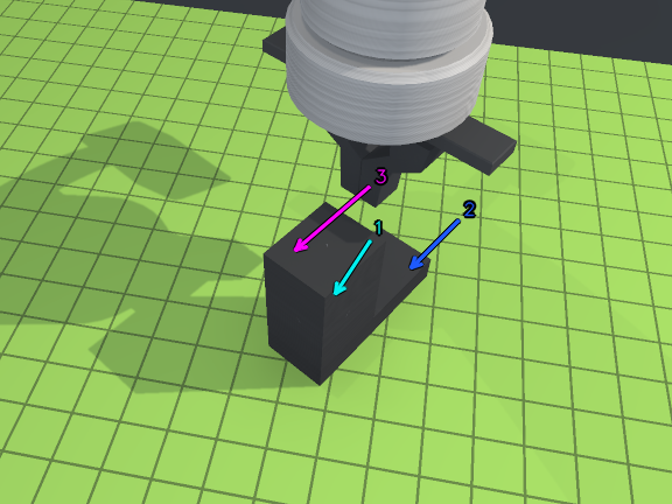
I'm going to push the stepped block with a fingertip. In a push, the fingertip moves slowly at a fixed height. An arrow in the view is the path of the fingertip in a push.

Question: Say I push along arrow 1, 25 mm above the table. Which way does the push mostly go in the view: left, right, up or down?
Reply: down

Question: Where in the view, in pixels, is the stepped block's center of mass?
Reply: (334, 293)

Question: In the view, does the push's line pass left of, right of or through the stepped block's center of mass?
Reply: Through it

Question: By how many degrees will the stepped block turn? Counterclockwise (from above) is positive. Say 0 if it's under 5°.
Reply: 0
